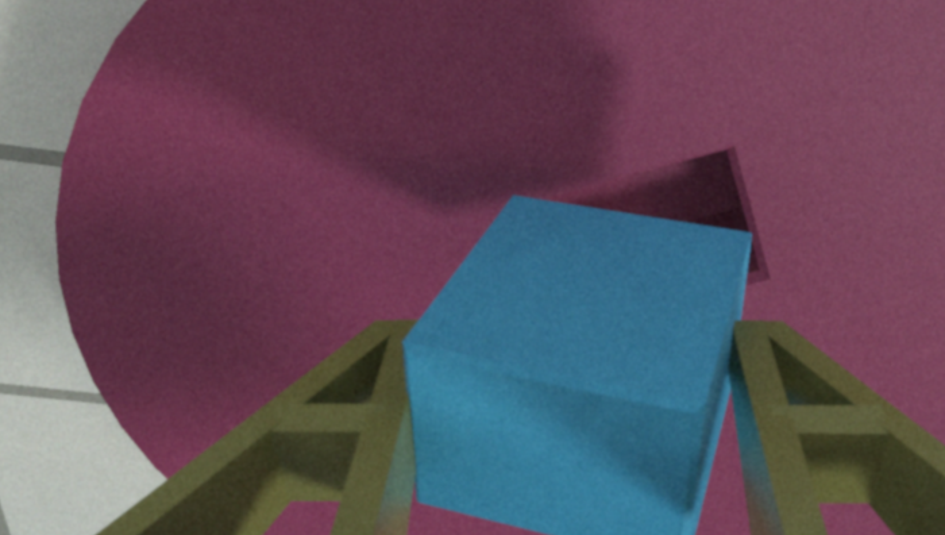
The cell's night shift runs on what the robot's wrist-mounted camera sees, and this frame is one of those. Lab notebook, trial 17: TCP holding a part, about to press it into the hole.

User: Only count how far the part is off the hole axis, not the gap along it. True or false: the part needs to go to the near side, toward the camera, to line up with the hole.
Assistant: False

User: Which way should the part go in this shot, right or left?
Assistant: It should go right.

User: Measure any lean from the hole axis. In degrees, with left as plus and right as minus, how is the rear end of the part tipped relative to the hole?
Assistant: +16°

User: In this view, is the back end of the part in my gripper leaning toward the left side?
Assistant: Yes

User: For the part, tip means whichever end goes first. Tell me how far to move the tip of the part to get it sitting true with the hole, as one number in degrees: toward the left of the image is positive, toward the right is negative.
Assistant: 16°

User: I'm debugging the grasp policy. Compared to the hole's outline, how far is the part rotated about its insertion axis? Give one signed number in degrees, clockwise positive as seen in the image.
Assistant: 18°

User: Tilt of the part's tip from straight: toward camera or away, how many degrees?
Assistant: Away, 10°

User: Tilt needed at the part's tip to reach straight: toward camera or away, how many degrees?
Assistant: Toward, 10°
